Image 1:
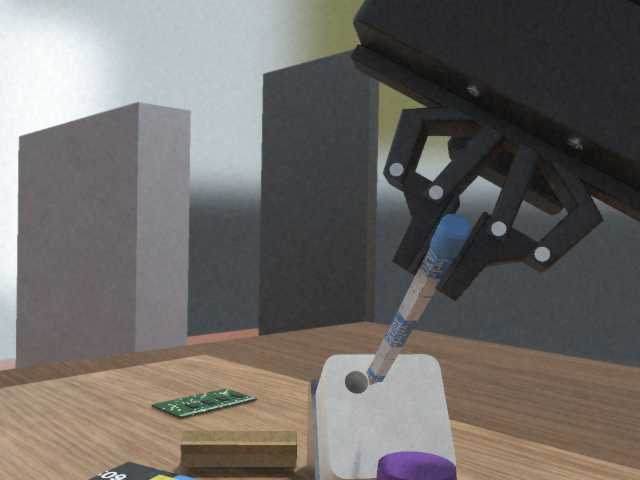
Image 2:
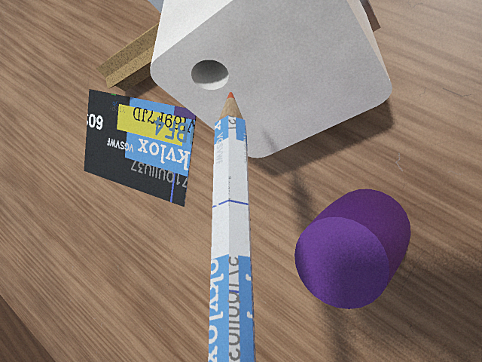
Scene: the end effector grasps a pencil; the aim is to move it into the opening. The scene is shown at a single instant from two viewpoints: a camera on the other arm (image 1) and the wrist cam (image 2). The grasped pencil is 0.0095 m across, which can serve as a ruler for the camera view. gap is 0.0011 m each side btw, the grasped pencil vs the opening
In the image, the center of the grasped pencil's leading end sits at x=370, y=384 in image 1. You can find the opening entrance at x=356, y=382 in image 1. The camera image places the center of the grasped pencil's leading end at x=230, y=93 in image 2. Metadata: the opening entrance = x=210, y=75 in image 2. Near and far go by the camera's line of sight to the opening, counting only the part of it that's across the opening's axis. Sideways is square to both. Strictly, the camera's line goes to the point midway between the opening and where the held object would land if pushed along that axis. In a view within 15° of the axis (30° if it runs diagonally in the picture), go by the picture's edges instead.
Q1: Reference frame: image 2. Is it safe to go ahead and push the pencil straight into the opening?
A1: No. Shift the pencil 6.5 mm left. Then push it straight in.
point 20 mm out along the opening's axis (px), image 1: x=363, y=366
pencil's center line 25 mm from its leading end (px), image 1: x=381, y=363
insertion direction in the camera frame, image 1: [-0.11, 0.56, 0.82]
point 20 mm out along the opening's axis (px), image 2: x=207, y=123
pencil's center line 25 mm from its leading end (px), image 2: x=231, y=160
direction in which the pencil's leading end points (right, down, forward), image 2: [-0.02, -0.82, 0.57]
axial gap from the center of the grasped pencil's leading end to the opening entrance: 8.0 mm
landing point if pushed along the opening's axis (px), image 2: x=230, y=75
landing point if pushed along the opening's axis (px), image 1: x=367, y=389

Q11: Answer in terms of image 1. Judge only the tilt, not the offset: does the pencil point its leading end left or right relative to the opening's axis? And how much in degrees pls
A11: 0.8° left
